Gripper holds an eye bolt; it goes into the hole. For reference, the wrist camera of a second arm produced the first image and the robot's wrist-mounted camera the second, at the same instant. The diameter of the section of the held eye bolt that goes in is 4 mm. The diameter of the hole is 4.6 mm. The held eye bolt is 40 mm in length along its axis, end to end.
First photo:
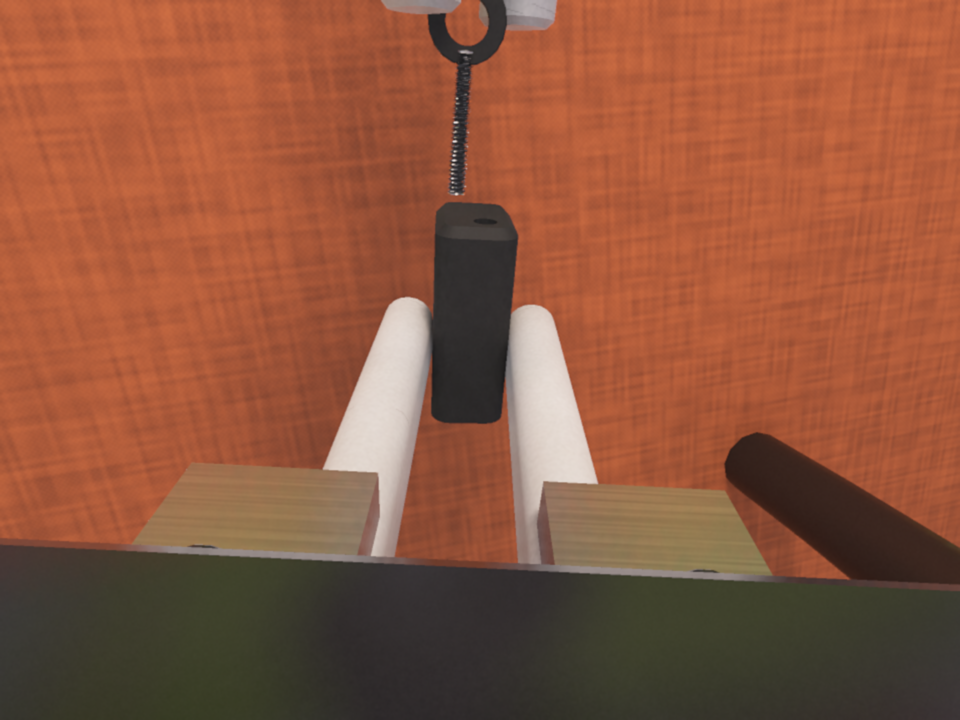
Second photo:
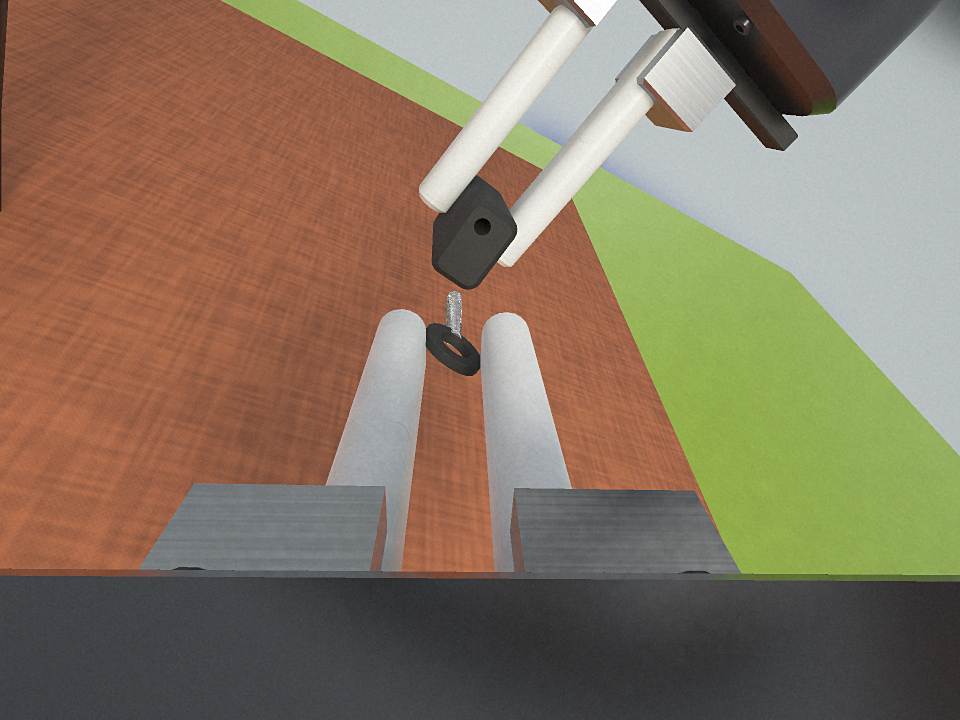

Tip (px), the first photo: [456, 194]
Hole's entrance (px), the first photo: [485, 221]
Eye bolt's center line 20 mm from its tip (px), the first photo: [462, 92]
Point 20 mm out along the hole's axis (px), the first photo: [493, 103]
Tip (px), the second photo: [454, 297]
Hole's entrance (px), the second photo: [482, 226]
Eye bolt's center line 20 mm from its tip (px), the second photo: [453, 326]
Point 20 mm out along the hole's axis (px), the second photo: [488, 248]
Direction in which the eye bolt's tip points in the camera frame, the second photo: [-0.03, -0.46, 0.89]
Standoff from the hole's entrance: 0.7 mm
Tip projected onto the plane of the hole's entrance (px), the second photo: [454, 296]
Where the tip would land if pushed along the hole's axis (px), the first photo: [455, 197]
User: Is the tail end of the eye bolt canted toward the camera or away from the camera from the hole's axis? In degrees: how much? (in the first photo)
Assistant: Away, 1 degree
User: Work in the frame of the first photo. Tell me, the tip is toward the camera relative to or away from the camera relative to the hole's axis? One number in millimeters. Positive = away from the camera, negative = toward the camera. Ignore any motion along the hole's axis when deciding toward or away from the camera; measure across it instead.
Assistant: +19.8
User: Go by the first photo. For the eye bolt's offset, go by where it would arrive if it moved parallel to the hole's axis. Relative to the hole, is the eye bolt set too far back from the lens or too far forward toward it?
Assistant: Too far back from the lens, 19.8 mm.
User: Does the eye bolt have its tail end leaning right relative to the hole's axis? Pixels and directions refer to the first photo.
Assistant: Yes
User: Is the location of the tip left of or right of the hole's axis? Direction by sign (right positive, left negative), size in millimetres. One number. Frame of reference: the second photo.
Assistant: -10.4
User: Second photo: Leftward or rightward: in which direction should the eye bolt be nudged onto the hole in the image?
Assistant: Rightward
